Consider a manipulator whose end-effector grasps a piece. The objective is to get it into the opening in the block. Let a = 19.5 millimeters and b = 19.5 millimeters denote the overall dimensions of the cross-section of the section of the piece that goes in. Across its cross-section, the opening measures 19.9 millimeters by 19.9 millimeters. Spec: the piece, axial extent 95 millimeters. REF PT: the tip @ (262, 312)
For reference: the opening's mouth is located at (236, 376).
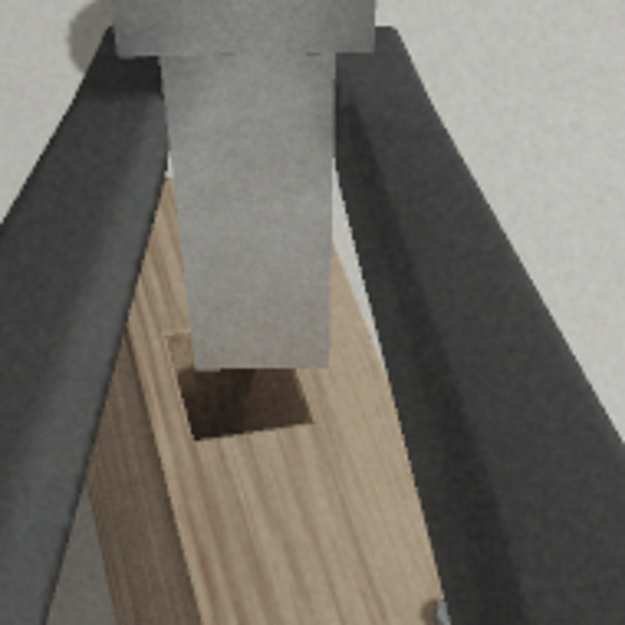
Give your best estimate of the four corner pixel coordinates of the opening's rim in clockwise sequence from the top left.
(165, 333), (275, 319), (309, 420), (194, 439)

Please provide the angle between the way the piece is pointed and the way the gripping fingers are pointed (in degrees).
70.9°

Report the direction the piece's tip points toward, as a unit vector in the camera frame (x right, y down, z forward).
[0.03, 0.71, 0.70]

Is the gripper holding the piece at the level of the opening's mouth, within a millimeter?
No

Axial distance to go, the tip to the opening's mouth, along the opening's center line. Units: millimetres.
25.1 mm

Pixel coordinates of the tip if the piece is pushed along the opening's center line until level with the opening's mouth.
(230, 400)

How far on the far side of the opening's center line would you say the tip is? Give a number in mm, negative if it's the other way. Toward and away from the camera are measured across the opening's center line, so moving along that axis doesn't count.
-4.7

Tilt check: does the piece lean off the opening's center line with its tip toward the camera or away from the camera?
Away

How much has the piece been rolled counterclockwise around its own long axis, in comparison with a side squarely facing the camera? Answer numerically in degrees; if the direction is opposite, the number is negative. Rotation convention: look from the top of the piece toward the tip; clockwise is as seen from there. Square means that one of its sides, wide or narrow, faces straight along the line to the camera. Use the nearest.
-2.2

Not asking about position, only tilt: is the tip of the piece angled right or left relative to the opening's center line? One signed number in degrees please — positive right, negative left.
13.0

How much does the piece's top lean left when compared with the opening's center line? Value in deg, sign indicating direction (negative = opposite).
13.0

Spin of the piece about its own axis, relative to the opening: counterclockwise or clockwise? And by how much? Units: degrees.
Clockwise, 16.6°

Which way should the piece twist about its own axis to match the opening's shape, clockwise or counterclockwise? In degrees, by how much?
Counterclockwise, 16.6°

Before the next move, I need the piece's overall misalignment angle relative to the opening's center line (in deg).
13.7°
